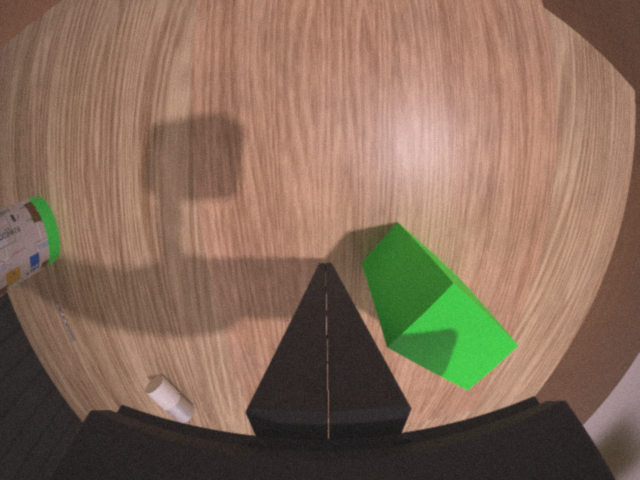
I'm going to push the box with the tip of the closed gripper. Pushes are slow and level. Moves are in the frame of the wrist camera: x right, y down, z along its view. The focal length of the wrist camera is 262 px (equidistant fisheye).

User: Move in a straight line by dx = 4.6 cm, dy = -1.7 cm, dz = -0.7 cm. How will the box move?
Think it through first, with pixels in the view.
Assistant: The push goes from (325, 275) to (405, 246).
In the view, it goes mostly right.
The center of mass is at (434, 301). Projected to the push's height, it's at (416, 275).
The push's line passes above the center of mass.
Pushing right, above the center of mass, turns it clockwise.
Answer: It slides, and turns clockwise by about 40° (seen from above).

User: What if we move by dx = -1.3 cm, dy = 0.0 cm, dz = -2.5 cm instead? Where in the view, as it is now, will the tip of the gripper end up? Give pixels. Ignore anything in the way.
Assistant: (300, 282)

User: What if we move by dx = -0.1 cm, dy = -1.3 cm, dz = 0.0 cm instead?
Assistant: (324, 253)

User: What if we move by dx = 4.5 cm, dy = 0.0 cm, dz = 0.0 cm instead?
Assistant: (398, 274)
